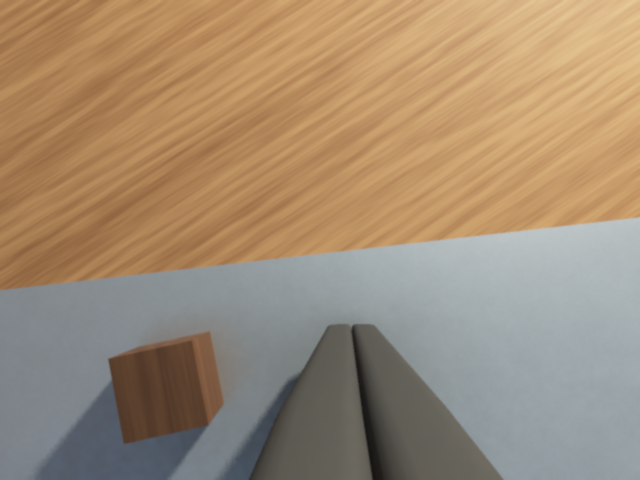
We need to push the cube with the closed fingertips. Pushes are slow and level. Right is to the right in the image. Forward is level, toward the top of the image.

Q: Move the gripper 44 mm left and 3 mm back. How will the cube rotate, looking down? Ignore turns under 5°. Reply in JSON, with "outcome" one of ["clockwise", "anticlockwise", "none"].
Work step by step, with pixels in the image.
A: The push goes from (351, 330) to (194, 340).
In the image, it goes mostly left.
The center of mass is at (170, 382).
The push's line passes above the center of mass.
Pushing left, above the center of mass, turns it counterclockwise.
Answer: {"outcome": "anticlockwise"}

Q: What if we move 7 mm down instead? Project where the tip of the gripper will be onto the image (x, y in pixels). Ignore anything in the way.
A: (349, 328)
